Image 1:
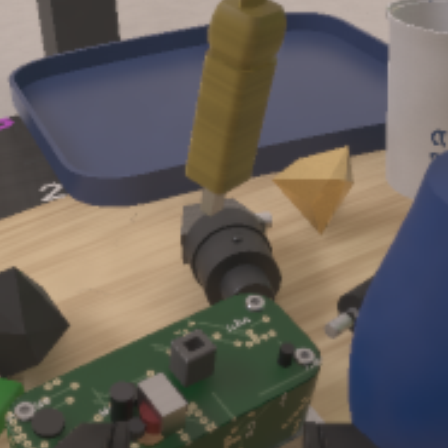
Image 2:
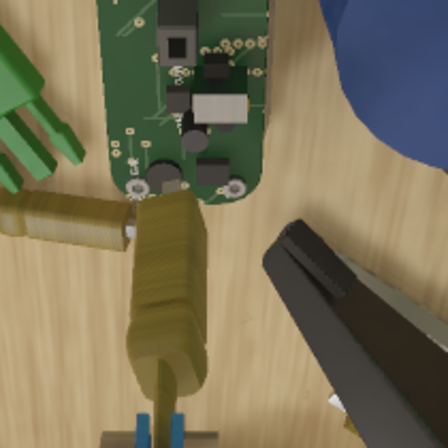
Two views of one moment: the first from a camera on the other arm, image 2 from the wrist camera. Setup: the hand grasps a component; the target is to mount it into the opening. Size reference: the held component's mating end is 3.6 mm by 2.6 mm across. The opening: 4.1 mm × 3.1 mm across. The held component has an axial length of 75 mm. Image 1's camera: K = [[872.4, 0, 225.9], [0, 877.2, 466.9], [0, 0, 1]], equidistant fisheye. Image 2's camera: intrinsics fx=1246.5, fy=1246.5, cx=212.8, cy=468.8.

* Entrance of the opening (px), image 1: [193, 344]
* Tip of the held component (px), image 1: [211, 210]
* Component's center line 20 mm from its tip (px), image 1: [229, 119]
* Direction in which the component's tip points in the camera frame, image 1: [-0.16, 0.57, 0.80]
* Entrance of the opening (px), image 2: [177, 47]
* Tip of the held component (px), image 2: [174, 189]
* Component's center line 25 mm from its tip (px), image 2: [169, 293]
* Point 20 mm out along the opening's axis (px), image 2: [175, 119]
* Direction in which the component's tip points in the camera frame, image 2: [0.00, -0.74, 0.68]
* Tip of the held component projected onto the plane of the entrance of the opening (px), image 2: [178, 44]
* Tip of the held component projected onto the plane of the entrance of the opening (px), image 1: [196, 343]
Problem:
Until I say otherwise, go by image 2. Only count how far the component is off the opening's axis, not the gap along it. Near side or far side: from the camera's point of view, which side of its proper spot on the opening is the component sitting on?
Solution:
Near side
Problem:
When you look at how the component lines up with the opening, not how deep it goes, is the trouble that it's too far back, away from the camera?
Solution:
No
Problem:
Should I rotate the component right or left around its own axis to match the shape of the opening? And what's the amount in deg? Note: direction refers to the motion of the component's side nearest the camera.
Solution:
Unclear from this view: somewhere between 1° right and 29° right. A closer look or another angle would help.
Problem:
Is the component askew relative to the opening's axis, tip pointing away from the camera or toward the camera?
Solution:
Away
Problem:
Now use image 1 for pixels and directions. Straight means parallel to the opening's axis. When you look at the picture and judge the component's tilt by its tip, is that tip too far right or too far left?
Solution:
The tip is too far left.
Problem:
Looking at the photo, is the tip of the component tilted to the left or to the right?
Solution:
To the left.
